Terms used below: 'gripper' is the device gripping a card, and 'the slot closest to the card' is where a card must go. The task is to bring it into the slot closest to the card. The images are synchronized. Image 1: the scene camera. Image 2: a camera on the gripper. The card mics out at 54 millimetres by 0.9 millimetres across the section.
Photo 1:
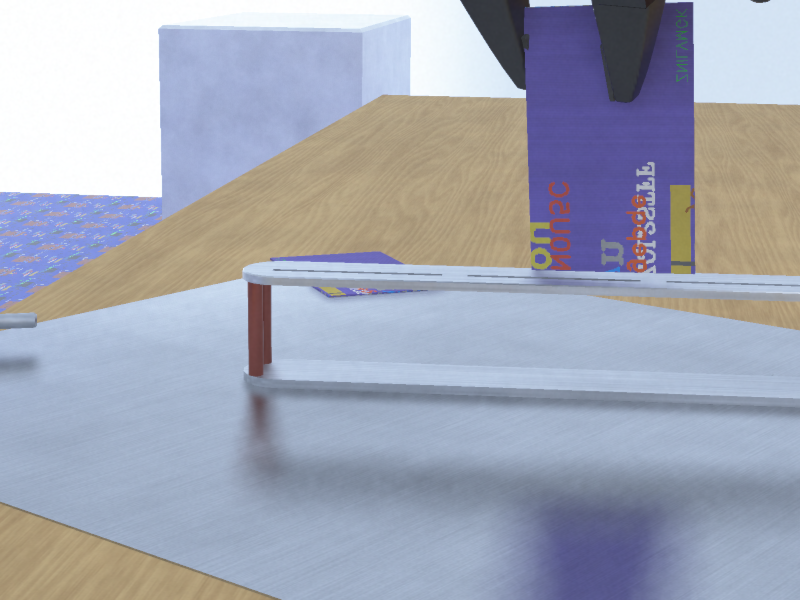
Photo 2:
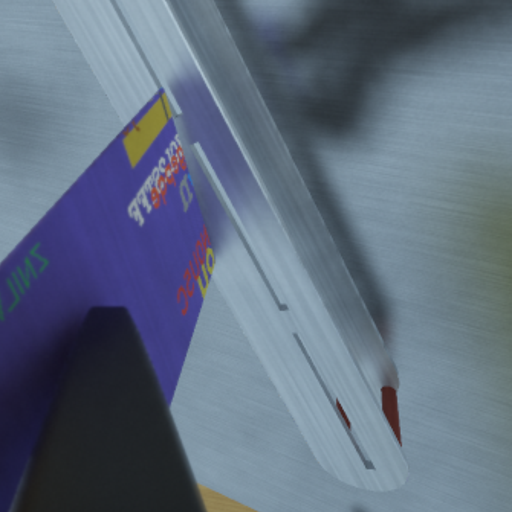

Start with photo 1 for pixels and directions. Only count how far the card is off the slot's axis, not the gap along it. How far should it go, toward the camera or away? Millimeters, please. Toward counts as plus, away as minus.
+6 mm
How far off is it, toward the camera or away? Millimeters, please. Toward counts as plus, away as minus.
-6 mm
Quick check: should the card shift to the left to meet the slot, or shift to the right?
It should shift to the left.
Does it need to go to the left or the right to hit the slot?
left
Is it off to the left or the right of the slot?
right
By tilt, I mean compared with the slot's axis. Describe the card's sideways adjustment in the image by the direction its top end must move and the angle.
Right, 3°
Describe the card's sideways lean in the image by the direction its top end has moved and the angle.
Left, 3°
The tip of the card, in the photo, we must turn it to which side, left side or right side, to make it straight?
left
